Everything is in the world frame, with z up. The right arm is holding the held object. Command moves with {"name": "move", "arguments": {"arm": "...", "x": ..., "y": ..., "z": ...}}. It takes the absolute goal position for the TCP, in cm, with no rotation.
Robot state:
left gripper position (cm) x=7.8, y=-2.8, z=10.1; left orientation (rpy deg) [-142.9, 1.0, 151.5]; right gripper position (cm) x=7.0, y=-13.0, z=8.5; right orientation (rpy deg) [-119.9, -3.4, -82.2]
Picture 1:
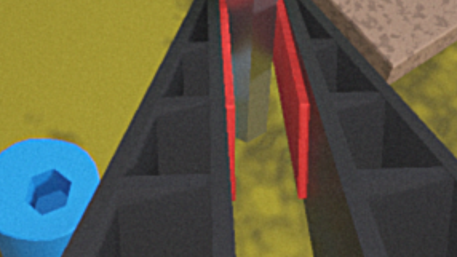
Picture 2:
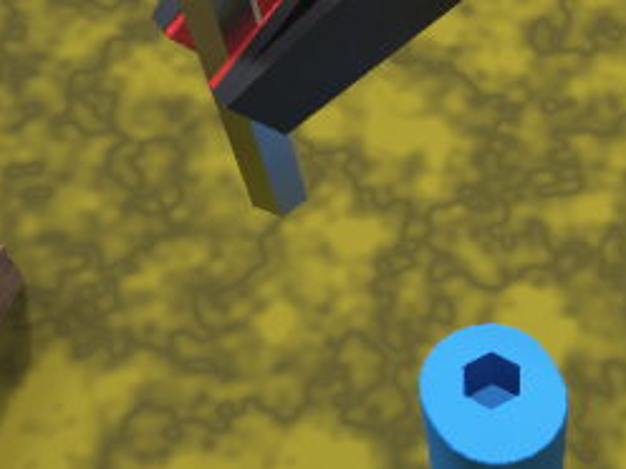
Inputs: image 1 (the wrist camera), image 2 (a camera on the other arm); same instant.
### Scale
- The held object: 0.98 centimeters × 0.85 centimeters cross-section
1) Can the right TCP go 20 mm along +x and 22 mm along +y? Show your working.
Now at x=7.0, y=-13.0, z=8.5
Move by x=2.0, y=2.2, z=0.0
x: 7.0 + 2.0 = 9.0
y: -13.0 + 2.2 = -10.8
z: 8.5 + 0.0 = 8.5
=> {"name": "move", "arguments": {"arm": "right", "x": 9.0, "y": -10.8, "z": 8.5}}
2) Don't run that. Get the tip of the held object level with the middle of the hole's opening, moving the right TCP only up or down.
{"name": "move", "arguments": {"arm": "right", "x": 7.0, "y": -13.0, "z": 7.3}}
